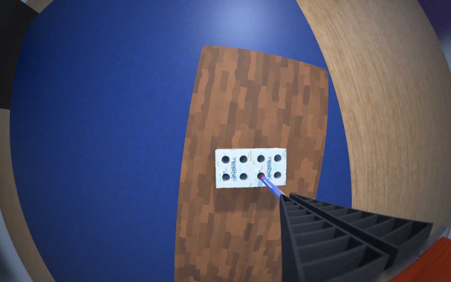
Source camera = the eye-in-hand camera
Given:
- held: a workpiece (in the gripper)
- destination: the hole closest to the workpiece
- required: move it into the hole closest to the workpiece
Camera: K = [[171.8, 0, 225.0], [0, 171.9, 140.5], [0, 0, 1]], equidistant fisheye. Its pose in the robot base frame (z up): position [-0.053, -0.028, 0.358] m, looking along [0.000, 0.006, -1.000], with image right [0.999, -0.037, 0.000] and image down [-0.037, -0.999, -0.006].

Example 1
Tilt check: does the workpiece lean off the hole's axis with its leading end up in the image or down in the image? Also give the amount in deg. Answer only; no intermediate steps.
0 deg

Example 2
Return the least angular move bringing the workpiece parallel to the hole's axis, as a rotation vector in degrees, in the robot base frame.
[0, 0, 0]

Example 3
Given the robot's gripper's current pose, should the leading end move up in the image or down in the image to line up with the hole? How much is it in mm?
Down, 0.1 mm

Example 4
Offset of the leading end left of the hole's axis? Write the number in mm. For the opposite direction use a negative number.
0.0

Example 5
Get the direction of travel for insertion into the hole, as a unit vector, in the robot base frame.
[0.00, 0.00, -1.00]

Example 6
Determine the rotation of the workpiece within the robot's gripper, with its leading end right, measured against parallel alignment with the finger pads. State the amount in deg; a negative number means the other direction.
0
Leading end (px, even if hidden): (261, 177)
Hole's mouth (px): (261, 176)
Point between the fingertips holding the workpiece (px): (286, 199)
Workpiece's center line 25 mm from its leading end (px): (265, 180)
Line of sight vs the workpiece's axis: 17 deg
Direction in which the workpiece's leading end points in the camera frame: [0.00, 0.01, 1.00]

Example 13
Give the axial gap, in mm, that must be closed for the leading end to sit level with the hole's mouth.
Can't tell exactly at this size: roughly 0 to 20 mm. A closer look would help.
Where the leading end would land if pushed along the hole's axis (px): (260, 176)
